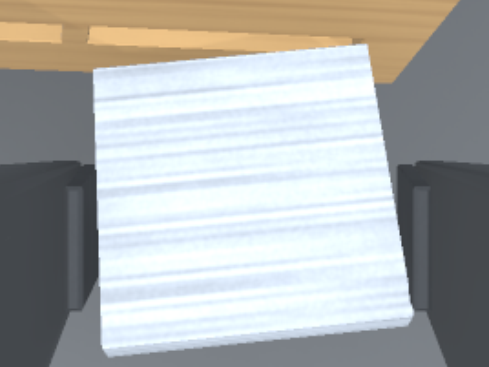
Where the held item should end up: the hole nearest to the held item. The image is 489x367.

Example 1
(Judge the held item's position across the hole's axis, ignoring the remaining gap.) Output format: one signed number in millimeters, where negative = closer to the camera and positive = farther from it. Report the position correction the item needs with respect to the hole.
-1.1
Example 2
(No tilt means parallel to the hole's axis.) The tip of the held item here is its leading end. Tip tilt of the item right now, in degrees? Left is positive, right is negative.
+4°
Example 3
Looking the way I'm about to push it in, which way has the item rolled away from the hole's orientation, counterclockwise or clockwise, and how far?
Counterclockwise, 11°.
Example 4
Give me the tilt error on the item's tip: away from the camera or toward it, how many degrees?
Away from the camera, 3°
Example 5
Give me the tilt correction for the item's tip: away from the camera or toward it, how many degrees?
Toward the camera, 3°
